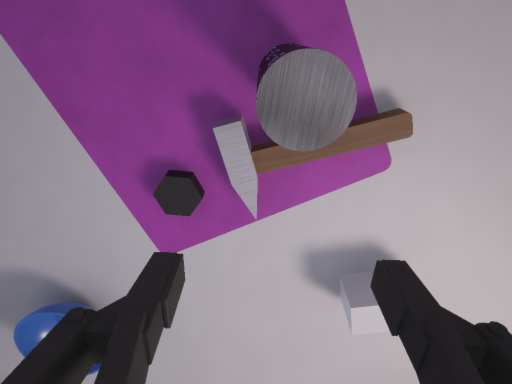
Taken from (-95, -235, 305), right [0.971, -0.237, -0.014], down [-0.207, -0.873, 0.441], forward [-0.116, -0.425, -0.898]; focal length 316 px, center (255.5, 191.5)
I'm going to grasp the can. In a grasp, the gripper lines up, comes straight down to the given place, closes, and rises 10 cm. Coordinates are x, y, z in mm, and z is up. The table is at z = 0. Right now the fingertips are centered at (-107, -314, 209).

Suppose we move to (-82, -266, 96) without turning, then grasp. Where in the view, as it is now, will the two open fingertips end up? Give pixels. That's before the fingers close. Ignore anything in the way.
(234, 81) and (349, 85)

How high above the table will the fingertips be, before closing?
96 mm

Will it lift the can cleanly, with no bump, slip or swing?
Yes

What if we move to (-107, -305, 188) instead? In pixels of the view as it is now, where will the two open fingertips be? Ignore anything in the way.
(188, 218) and (355, 224)

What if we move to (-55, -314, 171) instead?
(306, 193) and (458, 199)
